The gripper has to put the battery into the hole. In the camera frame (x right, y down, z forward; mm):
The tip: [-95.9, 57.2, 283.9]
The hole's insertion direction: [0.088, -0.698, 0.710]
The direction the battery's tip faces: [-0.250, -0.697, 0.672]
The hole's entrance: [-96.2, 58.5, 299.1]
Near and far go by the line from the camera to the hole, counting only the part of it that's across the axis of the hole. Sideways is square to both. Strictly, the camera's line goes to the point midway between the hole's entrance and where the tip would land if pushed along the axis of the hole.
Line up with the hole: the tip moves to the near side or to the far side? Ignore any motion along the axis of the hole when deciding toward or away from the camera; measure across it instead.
far side

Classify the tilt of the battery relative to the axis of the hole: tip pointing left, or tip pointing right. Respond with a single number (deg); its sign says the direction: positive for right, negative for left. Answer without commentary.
-18

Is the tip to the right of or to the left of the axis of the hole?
left
